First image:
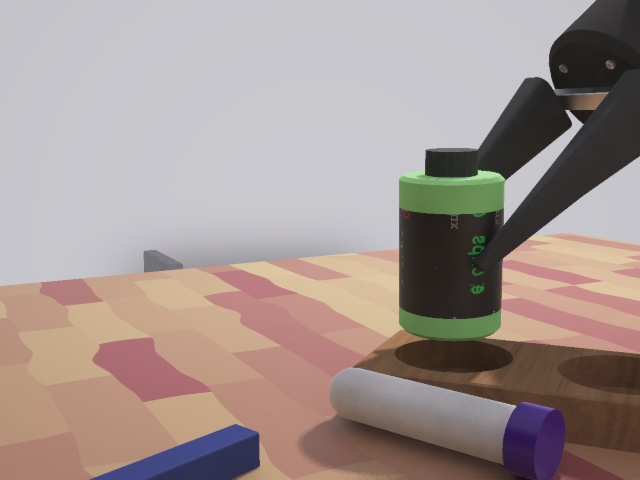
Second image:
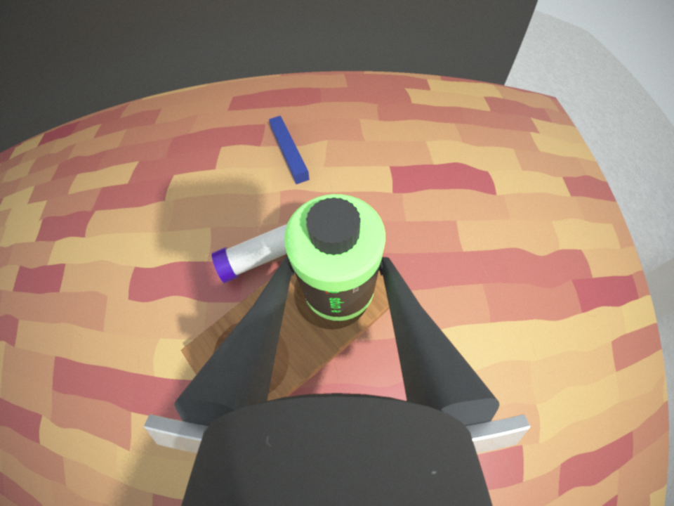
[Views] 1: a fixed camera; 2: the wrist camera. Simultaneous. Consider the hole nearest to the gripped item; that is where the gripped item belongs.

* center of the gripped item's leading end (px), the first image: (449, 326)
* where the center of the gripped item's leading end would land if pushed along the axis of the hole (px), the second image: (338, 292)
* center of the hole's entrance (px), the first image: (453, 354)
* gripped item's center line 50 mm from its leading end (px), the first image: (450, 228)
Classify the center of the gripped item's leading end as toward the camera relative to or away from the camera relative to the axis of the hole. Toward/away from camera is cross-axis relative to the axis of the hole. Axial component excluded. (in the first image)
away
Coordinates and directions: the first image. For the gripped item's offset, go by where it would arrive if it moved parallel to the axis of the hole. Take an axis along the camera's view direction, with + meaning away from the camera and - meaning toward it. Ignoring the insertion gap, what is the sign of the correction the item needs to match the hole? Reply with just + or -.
-
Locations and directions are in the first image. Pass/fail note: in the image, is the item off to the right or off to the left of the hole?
Off to the left
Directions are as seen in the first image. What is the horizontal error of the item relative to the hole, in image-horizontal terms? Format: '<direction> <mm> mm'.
left 2.2 mm
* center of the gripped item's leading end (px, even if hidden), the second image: (338, 287)
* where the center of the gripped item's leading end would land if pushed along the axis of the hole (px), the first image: (448, 351)
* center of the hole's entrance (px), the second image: (332, 291)
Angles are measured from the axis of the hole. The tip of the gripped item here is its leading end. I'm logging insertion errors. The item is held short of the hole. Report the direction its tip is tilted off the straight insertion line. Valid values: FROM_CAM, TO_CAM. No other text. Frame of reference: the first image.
FROM_CAM
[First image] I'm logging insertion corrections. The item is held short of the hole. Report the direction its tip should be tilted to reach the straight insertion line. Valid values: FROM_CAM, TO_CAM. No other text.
TO_CAM
